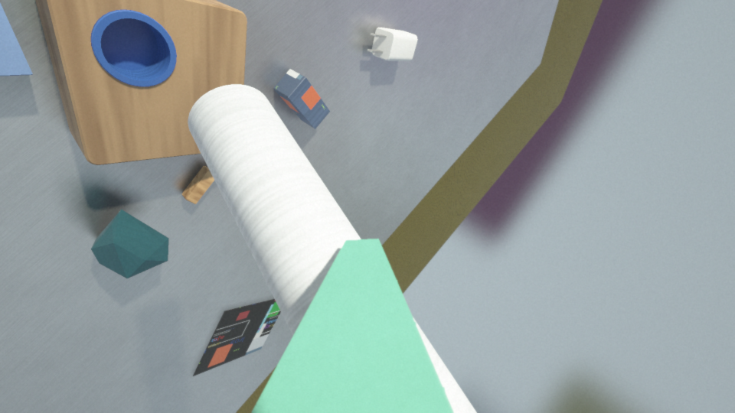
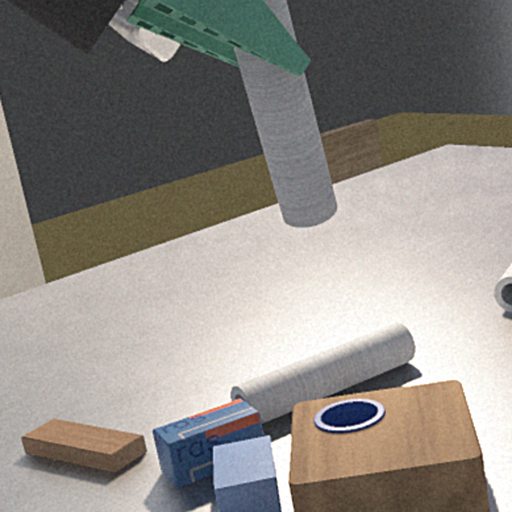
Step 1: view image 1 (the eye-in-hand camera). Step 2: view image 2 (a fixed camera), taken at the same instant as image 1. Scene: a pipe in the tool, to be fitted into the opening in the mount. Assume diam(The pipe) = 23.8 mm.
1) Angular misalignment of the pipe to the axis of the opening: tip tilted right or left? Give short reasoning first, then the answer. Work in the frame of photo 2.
Tip at (310, 211)
50 mm back along its center line: (282, 107)
If it were straight, that would be at (291, 93)
The difference has a component of 10.6 px left
At about 2.49 px/mm, that's 10.6 / 2.49 = 4.3 mm
Its tail end leans asin(4.3 / 50) = 5° that way, so its tip points right
Answer: Right

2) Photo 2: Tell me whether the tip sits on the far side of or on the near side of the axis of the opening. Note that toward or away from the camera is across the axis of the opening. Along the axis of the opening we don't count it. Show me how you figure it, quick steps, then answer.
Photo 2: tip at (310, 211), opening at (349, 414)
Photo 1: tip at (232, 119), opening at (138, 51)
Let g be the gap along the axis, d the offset away from photo 2's camera, and s the offset to the right in photo 2
s ≈ -2.7 mm
In photo 2 it looks 86.5 mm out along the axis: 0.91 g + 0.42 d = 86.5
In photo 1 it looks 25.4 mm out along the axis: 0.33 g - 0.66 d + 0.68 s = 25.4
Solving: g = 92.7 mm, d = 5.1 mm
Answer: Far side

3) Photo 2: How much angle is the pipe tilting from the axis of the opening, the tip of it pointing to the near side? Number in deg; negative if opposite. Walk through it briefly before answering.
If it were straight, the pipe would be seen about 76° from end-on
It's seen about 59° from end-on
Its tail end leans 76 - 59 = 17° to the near side, so its tip points to the far side
Answer: -17
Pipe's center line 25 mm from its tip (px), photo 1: (269, 181)
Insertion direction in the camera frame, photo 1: [-0.71, -0.53, 0.47]
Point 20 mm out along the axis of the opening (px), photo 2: (342, 372)
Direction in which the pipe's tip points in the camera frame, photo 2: [0.18, 0.79, 0.59]
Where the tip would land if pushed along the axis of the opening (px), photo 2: (342, 410)
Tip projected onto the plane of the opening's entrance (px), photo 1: (128, 37)

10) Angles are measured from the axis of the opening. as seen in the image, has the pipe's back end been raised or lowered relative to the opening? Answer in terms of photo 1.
it's been lowered.

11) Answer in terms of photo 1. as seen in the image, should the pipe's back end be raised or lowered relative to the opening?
it should be raised.

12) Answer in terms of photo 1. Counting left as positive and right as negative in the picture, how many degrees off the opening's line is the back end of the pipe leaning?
10°

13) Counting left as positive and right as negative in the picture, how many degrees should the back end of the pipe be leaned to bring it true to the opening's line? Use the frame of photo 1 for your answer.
-10°

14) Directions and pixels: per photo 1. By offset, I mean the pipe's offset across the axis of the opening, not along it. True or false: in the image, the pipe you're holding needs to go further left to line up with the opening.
False

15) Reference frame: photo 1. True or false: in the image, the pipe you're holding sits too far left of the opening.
True
